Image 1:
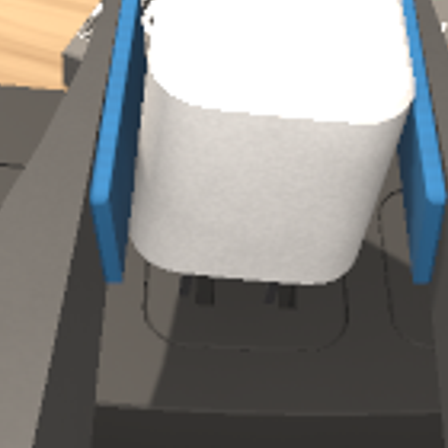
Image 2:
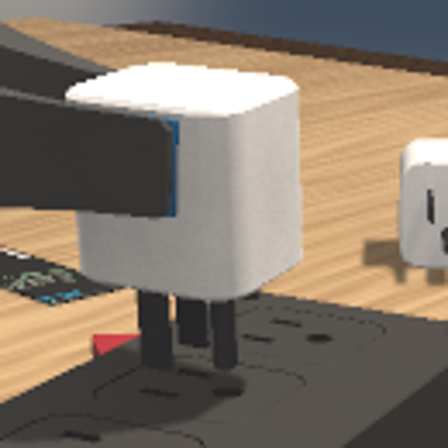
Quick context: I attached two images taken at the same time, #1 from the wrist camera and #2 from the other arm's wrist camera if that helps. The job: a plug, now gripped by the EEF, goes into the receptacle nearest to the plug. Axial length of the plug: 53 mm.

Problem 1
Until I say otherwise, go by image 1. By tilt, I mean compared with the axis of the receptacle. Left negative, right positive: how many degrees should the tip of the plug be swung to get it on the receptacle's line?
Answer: 4°
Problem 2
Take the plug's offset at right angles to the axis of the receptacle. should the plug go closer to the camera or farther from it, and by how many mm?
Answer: farther from the camera, 2.6 mm
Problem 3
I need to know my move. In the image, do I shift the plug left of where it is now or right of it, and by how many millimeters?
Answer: Right of it, 2.9 mm
